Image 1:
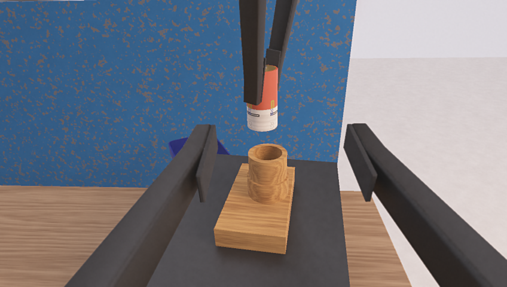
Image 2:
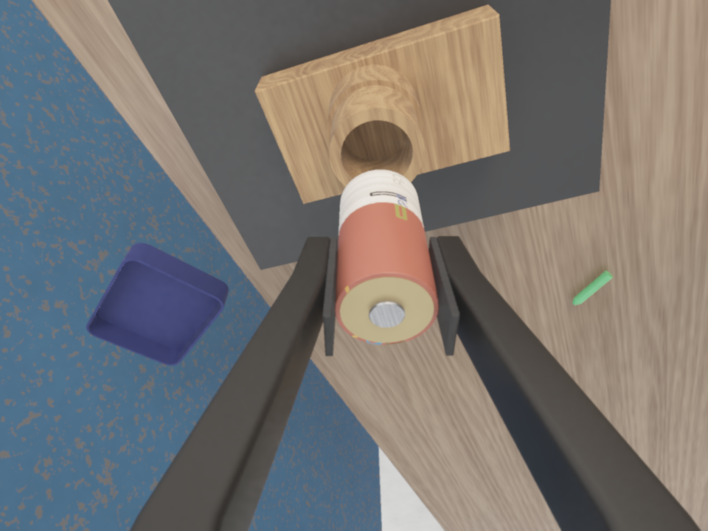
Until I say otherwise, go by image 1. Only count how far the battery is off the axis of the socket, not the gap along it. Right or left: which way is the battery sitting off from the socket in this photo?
left
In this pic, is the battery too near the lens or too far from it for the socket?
Too far
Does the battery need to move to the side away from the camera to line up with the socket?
No
